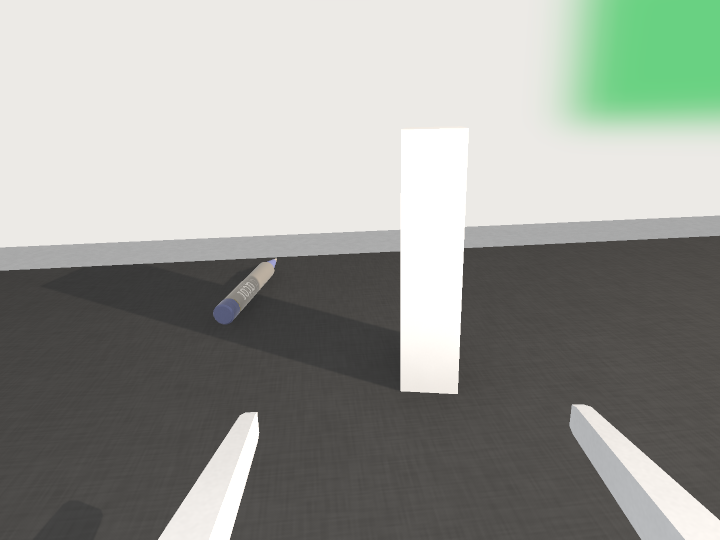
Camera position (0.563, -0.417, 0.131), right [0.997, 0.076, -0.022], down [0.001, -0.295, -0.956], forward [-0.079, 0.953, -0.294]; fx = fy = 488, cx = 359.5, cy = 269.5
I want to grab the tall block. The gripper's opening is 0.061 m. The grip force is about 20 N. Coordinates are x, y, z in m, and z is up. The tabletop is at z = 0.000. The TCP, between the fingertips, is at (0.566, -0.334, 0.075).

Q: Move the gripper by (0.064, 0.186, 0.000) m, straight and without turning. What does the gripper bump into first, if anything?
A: The tall block
